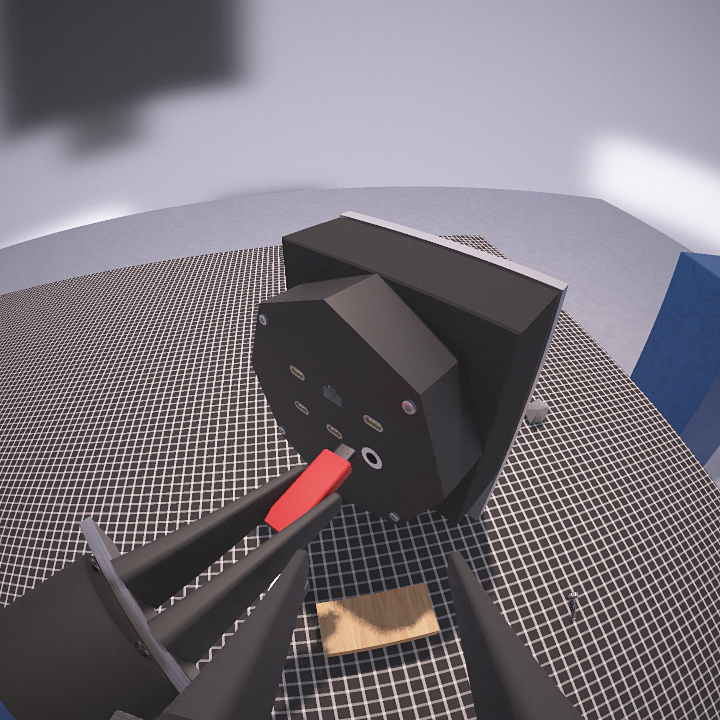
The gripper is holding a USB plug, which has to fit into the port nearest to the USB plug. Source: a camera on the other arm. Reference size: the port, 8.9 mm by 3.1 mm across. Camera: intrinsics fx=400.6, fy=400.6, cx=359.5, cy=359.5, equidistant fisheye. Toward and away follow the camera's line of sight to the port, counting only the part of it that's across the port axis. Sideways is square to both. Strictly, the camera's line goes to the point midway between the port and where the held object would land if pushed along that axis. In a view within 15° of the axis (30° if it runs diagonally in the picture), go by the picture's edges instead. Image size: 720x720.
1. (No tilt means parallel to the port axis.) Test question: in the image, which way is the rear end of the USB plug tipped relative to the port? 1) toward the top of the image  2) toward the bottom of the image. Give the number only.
2
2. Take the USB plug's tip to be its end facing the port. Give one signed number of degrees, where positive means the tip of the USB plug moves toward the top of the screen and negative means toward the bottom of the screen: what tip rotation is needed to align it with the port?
-9
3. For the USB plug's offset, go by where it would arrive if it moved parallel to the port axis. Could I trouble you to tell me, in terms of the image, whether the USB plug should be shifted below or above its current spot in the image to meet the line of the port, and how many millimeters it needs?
Above, 2 mm
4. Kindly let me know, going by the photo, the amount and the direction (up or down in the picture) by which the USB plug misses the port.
Down, 2 mm
